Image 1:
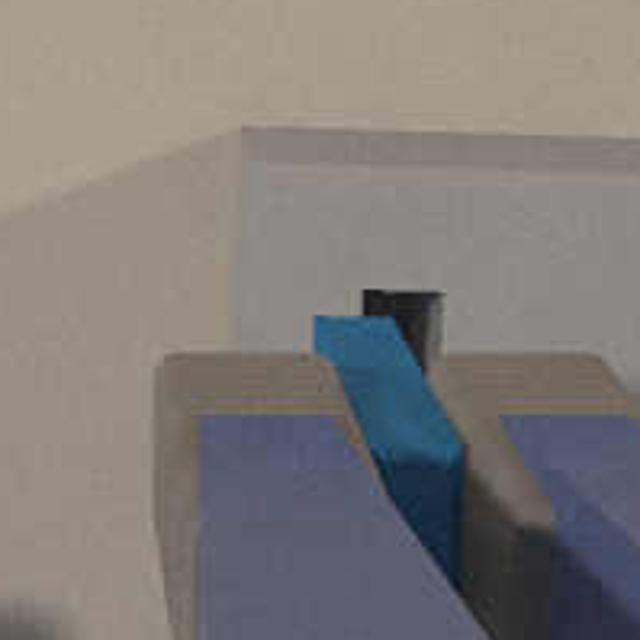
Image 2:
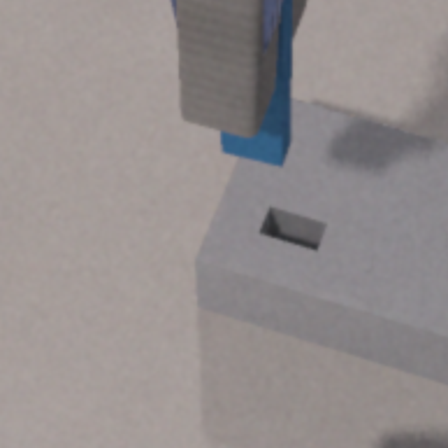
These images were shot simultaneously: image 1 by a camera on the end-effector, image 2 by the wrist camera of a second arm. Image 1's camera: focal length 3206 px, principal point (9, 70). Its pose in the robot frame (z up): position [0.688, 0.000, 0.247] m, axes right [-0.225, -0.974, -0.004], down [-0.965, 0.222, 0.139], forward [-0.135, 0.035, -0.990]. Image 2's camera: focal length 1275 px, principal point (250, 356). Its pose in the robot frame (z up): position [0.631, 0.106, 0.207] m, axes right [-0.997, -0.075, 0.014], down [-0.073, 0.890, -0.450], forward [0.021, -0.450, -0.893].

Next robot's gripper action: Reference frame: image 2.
Tilt the grasped peg's back end 2 degrees right, pivoting on its leading end. Move the grasped peg 7 mm right and 5 mm away from the camera. Then push it straight in.

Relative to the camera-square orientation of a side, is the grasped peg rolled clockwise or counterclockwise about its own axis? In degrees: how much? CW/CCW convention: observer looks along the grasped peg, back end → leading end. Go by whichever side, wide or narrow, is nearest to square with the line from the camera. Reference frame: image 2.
Clockwise, 19 degrees

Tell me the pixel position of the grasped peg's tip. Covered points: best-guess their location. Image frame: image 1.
(350, 389)

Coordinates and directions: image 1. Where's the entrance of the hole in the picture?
(399, 362)

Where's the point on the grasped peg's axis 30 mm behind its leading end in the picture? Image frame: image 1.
(398, 500)

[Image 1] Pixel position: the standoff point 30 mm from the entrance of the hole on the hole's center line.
(454, 470)

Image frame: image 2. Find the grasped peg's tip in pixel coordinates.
(256, 149)

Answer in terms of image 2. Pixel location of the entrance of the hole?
(293, 228)

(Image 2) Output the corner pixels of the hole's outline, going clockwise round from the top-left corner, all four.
(269, 206), (327, 223), (317, 251), (258, 233)

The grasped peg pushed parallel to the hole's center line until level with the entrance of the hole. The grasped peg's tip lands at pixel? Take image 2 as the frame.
(253, 251)

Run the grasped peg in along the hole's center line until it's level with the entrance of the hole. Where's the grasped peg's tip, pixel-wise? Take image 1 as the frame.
(309, 292)

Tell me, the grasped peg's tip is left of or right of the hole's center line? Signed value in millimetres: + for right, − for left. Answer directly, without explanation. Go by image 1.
-7

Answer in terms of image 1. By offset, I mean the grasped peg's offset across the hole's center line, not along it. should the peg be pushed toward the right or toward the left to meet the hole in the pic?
toward the right
